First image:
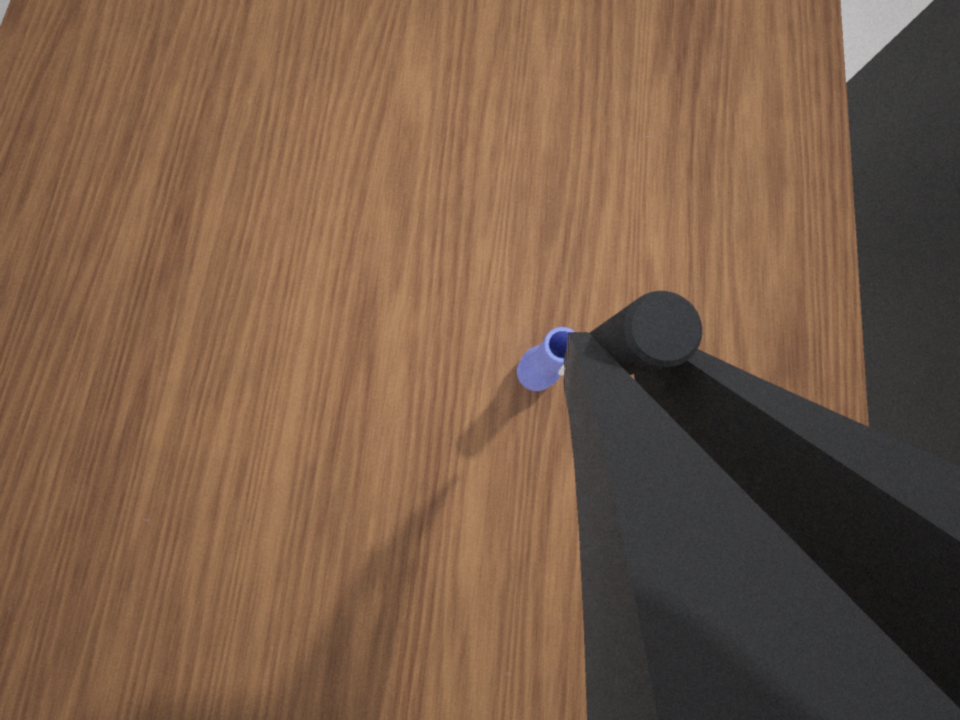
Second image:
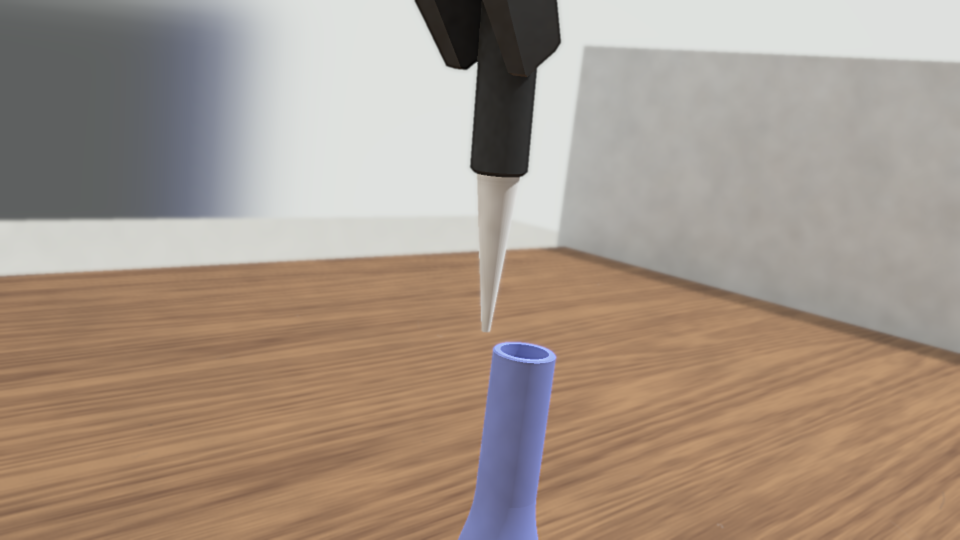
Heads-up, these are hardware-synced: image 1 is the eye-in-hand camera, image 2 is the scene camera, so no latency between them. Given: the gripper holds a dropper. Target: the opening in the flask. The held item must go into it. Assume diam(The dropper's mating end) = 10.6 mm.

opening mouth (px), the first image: [562, 344]
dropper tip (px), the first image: [560, 372]
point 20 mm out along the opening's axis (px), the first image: [573, 334]
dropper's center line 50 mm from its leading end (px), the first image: [593, 358]
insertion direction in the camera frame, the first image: [0.01, 0.17, 0.99]
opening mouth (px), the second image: [524, 351]
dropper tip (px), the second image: [485, 330]
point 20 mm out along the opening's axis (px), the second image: [534, 277]
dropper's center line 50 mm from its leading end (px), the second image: [502, 128]
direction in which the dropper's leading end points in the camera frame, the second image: [-0.08, 0.97, 0.23]
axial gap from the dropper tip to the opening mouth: 6.8 mm
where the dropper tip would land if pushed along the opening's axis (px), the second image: [482, 356]
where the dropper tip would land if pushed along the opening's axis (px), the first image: [557, 374]

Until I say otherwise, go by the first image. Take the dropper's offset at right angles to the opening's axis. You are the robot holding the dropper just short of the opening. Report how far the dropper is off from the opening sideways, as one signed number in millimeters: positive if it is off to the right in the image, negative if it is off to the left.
-2.8 mm

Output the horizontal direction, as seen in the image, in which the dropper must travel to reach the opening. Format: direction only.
right

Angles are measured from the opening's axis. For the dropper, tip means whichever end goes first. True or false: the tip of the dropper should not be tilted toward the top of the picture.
True

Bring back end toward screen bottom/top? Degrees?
Toward screen top, 3°

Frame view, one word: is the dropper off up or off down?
down

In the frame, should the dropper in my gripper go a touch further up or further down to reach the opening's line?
up

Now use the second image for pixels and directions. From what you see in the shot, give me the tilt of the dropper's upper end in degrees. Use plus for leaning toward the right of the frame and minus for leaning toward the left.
-2°

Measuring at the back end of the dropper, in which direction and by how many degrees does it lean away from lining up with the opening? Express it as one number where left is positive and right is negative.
+2°

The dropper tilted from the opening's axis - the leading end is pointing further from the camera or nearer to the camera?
further

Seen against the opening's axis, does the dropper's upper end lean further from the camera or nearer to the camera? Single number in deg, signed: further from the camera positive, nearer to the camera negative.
-2

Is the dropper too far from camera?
No
